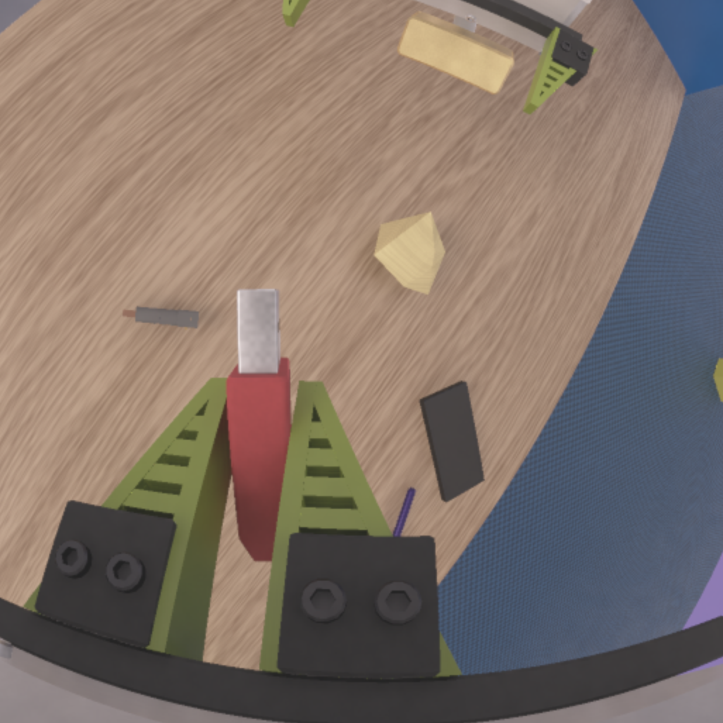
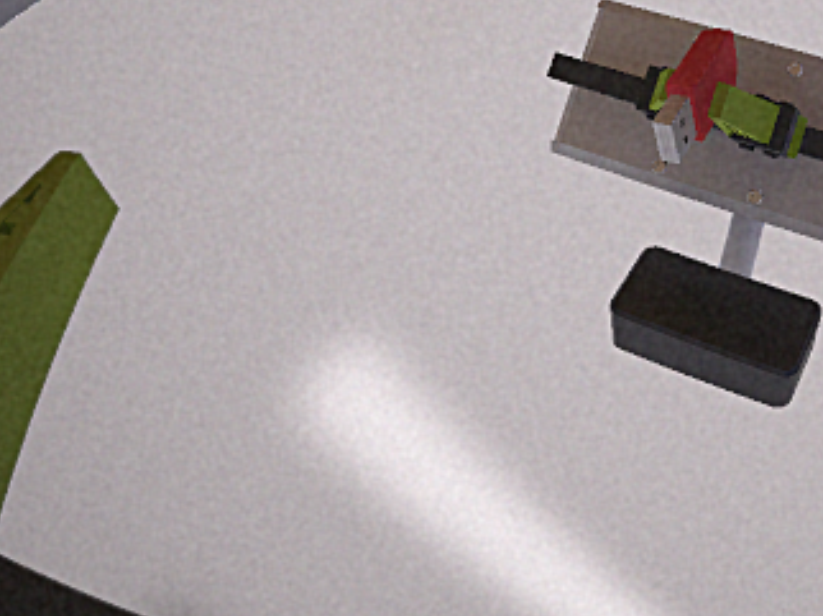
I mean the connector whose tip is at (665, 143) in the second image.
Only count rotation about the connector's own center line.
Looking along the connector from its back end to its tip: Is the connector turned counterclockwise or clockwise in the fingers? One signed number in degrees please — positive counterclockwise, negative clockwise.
-10
